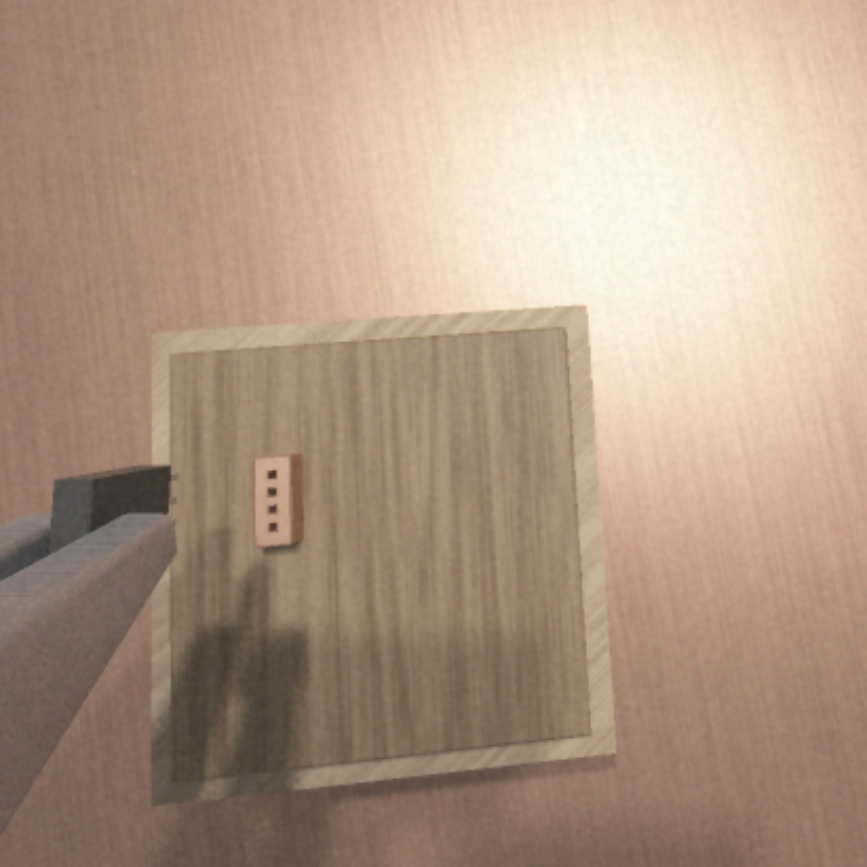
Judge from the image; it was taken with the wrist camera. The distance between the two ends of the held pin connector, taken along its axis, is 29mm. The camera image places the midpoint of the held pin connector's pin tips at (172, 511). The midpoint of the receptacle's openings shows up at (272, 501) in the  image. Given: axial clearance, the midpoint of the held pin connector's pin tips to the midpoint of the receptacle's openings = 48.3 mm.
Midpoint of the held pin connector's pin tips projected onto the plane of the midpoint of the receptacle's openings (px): (279, 486)
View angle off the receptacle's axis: 19°
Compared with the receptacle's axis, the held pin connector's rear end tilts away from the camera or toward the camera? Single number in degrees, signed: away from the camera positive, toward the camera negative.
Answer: -1
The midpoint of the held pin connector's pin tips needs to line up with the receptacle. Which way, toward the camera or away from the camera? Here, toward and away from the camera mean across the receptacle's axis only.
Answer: Away
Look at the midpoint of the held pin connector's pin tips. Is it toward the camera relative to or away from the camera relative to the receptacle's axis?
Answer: Toward
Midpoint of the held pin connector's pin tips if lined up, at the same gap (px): (162, 532)
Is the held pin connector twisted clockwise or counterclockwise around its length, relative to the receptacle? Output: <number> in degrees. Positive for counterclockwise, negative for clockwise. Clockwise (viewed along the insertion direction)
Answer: -4
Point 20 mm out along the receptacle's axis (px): (234, 511)
